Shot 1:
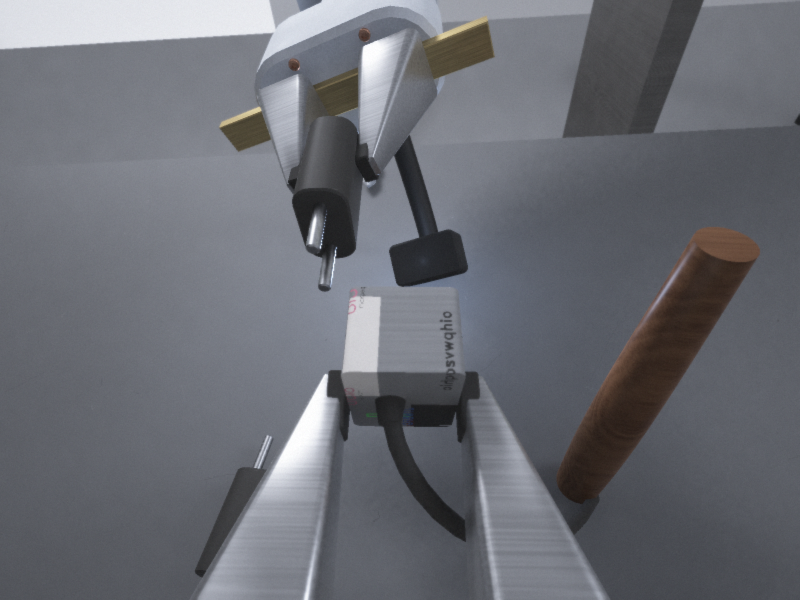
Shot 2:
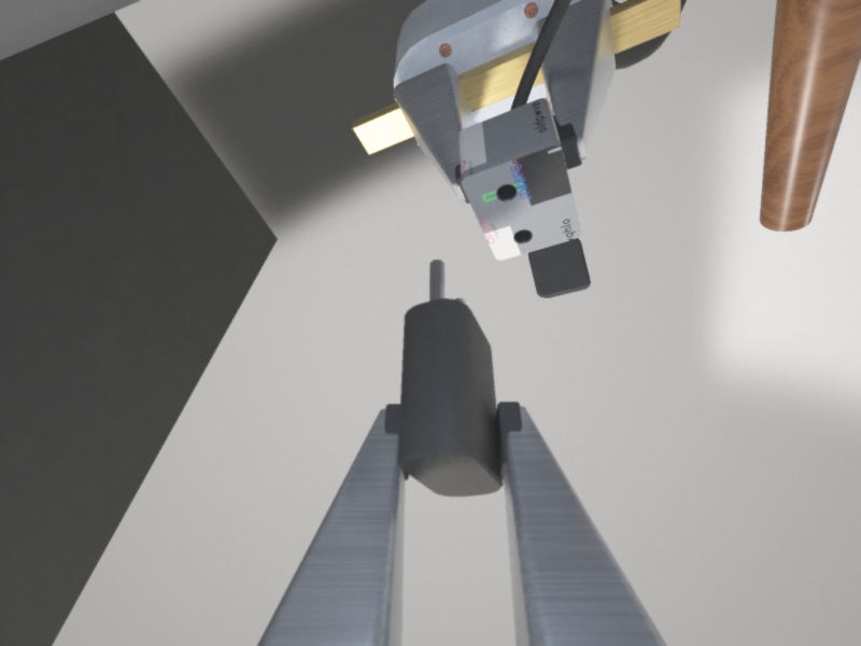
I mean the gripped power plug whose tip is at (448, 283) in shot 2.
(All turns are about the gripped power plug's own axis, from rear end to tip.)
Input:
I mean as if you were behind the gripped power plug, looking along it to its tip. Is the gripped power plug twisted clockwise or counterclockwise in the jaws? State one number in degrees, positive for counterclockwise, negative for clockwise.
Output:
19

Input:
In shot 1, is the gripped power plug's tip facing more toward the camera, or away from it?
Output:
Toward

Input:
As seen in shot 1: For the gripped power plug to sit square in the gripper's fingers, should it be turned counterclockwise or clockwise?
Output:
Counterclockwise
